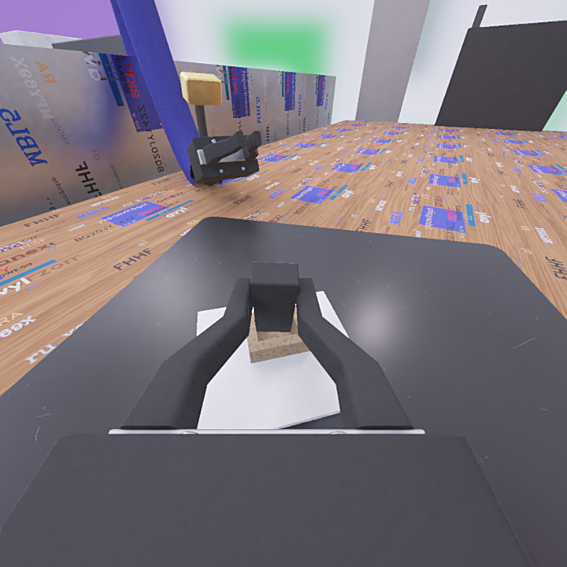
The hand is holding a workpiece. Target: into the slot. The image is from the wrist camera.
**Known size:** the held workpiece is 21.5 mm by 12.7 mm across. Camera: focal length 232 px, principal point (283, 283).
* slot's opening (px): (276, 326)
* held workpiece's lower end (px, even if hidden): (273, 323)
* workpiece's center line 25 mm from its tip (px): (274, 304)
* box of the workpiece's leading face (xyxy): [257, 314, 289, 331]
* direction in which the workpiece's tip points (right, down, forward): [-0.04, 0.56, 0.83]
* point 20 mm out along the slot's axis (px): (275, 306)
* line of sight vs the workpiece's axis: 24°
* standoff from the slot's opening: 12 mm
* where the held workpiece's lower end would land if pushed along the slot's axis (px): (274, 334)
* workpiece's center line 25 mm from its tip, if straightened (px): (272, 294)
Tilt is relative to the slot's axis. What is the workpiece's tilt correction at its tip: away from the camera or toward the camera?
The tip needs 16° toward the camera.
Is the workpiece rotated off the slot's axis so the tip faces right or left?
left
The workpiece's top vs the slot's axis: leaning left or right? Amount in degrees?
2° right
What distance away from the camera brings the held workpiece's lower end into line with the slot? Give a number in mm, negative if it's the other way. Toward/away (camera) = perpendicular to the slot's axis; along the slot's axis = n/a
7
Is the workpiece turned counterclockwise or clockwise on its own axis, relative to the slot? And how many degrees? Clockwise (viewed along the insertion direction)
13° clockwise
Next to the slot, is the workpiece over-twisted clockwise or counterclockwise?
clockwise
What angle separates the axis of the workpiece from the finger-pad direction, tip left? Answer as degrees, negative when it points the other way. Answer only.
2
